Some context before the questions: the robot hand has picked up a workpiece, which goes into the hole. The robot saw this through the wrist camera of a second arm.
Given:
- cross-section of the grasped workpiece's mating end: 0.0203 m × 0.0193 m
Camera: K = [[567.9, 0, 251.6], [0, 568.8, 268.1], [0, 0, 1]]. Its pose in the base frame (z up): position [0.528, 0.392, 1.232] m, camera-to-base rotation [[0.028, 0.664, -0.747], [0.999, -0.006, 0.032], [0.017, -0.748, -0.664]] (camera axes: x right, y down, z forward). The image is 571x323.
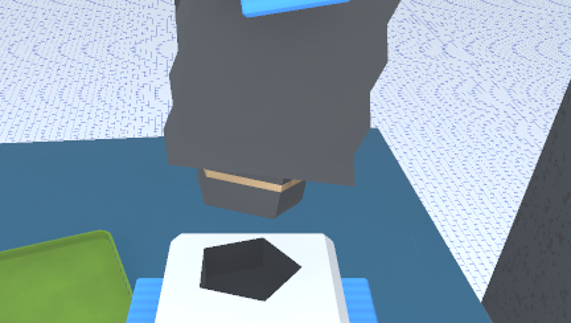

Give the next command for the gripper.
Swing the workpiece's back end 10.0° left and 11.4° to the near side, pivoting on its tip. Turn it 9.1° clockwise, as seen from its back end. Then slide it straight in.
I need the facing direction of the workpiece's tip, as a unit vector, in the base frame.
[0.26, -0.16, -0.95]
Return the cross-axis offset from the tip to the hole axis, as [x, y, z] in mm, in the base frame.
[0.0, 0.1, 0.0]
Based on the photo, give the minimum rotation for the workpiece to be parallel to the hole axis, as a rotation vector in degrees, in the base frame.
[10, 11, 1]
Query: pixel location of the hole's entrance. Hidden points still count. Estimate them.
(246, 267)
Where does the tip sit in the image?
(245, 197)
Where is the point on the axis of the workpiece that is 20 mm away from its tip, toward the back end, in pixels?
(265, 85)
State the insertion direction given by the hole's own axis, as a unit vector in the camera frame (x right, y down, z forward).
[0.00, 0.80, 0.61]
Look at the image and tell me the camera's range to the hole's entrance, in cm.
11.3 cm
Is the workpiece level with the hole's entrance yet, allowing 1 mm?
no
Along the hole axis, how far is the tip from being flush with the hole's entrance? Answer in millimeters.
15.9 mm
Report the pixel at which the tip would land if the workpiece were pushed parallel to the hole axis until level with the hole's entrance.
(246, 267)
